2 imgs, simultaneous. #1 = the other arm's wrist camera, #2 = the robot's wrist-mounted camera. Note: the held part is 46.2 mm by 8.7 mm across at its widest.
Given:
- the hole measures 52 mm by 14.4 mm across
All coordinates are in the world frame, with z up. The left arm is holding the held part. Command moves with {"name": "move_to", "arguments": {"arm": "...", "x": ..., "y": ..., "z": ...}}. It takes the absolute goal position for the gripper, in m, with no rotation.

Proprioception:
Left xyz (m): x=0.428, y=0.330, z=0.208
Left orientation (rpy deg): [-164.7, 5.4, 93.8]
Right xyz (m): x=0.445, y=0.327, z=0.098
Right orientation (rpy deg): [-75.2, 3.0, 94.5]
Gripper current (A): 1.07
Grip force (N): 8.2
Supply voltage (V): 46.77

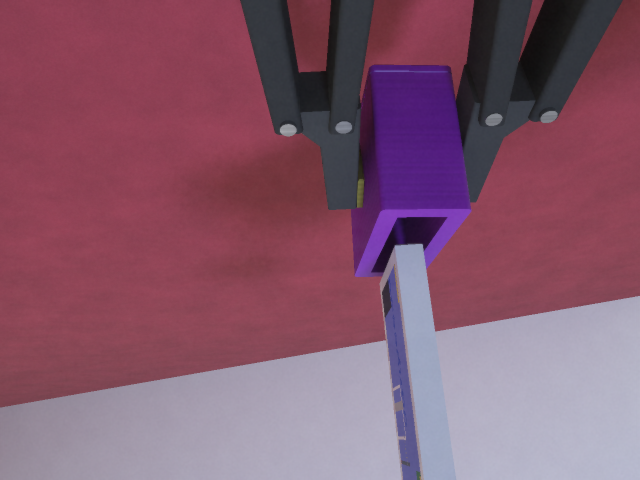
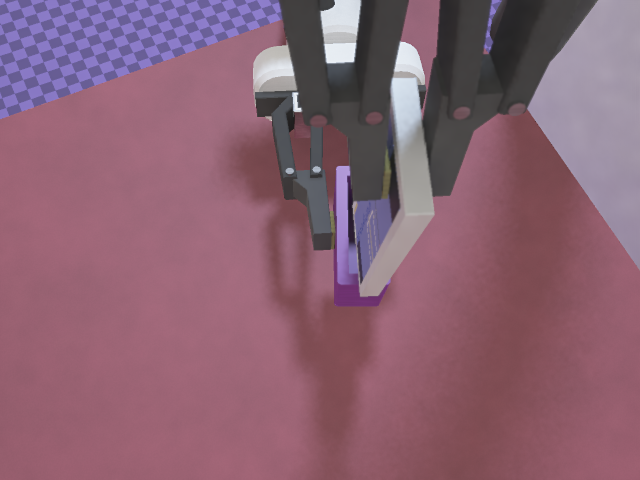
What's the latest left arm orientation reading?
[-164.7, 5.4, 93.8]
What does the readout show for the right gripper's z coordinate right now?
0.098 m
